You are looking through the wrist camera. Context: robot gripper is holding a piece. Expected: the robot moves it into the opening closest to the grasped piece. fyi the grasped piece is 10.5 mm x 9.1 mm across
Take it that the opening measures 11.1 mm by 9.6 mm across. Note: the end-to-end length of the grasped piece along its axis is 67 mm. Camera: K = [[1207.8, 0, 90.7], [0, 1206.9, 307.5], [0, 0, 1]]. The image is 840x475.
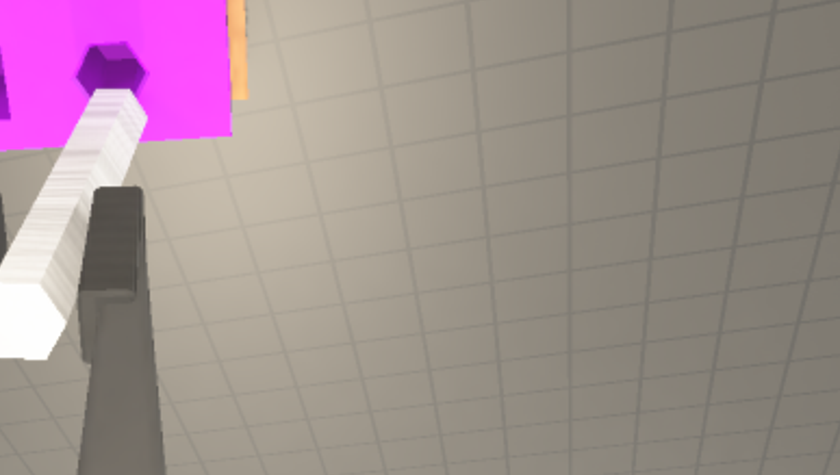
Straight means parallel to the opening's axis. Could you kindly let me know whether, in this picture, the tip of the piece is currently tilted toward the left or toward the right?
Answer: The tip is tilted toward the right.
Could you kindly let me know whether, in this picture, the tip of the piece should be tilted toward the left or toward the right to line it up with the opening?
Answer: The tip should be tilted toward the left.
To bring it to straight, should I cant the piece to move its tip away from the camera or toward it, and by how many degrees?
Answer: Tip toward the camera, 1.6°
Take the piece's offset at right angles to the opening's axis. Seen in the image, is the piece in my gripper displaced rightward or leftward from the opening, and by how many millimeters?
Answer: Rightward, 2.0 mm
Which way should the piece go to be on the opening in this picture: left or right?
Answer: left
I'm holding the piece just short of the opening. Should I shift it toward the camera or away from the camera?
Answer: I should shift it toward the camera.
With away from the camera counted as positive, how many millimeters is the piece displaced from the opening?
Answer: 5.0 mm
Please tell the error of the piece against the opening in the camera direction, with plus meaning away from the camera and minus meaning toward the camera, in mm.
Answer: +5.0 mm
